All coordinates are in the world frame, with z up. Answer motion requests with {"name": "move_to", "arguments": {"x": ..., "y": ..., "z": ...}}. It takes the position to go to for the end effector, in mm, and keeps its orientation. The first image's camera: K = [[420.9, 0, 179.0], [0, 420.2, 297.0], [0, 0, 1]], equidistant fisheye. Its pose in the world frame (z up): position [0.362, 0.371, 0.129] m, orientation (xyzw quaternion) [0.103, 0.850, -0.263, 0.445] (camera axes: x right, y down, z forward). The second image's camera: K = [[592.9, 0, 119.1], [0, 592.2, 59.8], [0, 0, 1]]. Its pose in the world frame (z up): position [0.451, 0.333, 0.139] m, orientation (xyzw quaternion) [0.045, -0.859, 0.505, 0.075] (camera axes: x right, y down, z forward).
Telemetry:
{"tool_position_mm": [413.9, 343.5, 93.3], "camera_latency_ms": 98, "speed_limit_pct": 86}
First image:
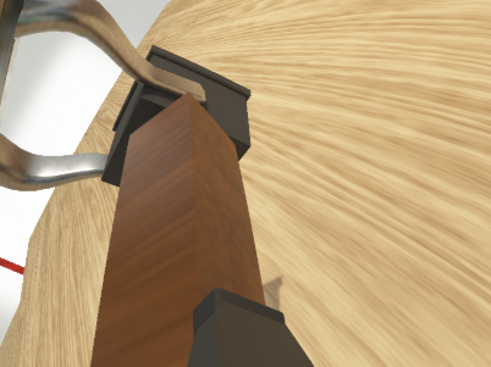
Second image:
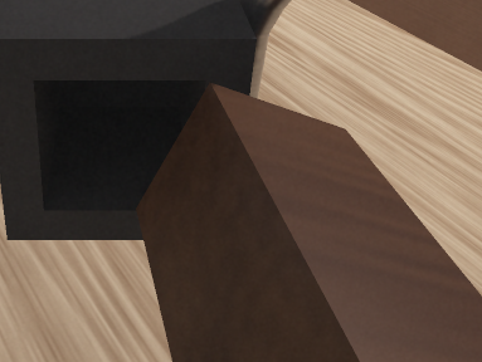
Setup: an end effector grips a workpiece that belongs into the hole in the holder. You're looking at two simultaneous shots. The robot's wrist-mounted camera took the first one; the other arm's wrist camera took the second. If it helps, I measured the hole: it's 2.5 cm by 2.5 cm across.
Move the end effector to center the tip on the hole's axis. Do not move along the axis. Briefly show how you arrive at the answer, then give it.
Now at [413.9, 343.5, 93.3]
Move by [15.9, 0.0, -6.3]
x: 413.9 + 15.9 = 429.8
y: 343.5 + 0.0 = 343.5
z: 93.3 - 6.3 = 87.0
Final answer: {"name": "move_to", "arguments": {"x": 429.8, "y": 343.5, "z": 87.0}}
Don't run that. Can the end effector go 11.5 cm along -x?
{"name": "move_to", "arguments": {"x": 298.9, "y": 343.5, "z": 93.3}}
